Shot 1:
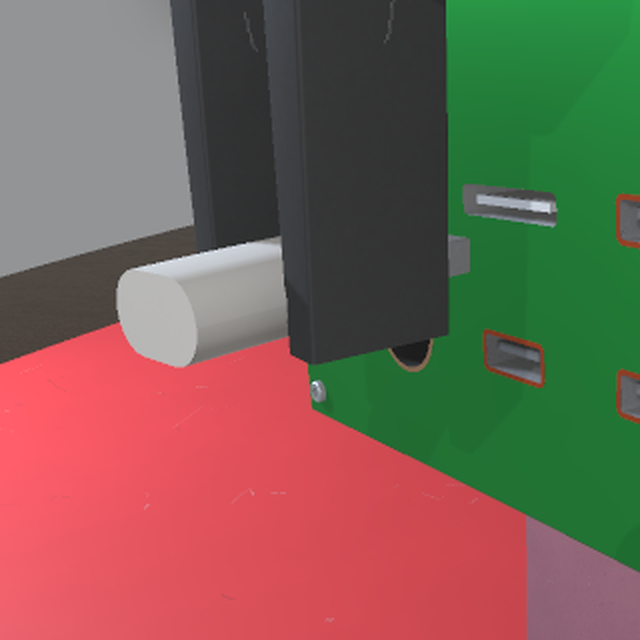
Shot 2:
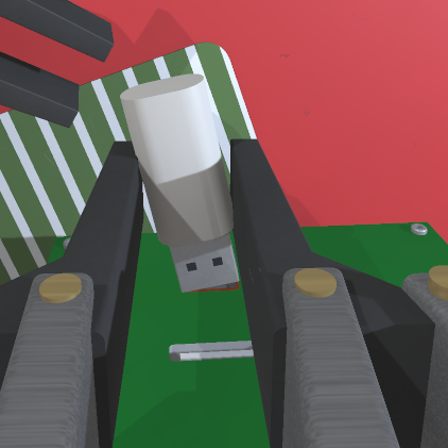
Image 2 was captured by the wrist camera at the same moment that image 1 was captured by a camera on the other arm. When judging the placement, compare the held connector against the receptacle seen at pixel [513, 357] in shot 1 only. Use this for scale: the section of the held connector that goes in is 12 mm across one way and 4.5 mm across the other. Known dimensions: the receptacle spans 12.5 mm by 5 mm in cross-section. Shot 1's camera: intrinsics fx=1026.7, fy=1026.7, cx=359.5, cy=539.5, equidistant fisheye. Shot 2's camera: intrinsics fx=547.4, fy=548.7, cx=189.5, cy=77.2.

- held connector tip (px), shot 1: [436, 249]
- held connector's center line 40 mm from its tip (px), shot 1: [177, 311]
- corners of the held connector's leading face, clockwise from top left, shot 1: [403, 227], [471, 237], [471, 272], [404, 260]
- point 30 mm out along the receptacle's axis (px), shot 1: [329, 402]
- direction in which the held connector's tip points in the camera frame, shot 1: [0.73, -0.34, 0.59]
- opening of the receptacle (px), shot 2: [209, 282]
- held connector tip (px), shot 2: [209, 281]
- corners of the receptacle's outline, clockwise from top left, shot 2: [183, 277], [233, 275], [236, 288], [184, 290]
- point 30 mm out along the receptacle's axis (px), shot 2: [209, 169]
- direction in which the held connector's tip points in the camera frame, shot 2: [0.22, 0.94, 0.27]
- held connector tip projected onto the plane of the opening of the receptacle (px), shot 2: [210, 334]
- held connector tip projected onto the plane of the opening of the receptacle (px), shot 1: [515, 237]

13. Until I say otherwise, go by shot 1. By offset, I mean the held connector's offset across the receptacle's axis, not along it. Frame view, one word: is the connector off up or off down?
up

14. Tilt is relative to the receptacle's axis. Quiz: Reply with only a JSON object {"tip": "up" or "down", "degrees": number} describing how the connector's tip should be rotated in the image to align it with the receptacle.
{"tip": "down", "degrees": 3.0}

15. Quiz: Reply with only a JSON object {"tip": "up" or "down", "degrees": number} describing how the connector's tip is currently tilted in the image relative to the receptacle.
{"tip": "up", "degrees": 3.0}

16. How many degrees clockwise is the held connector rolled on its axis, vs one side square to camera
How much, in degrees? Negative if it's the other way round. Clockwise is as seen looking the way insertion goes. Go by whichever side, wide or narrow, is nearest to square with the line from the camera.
15.7

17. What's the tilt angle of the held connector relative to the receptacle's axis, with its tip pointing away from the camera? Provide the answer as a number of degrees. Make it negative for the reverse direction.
11.6

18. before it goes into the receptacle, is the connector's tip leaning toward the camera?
no

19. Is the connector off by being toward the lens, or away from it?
Toward the lens, 6.2 mm.

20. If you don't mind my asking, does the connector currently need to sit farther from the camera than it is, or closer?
farther
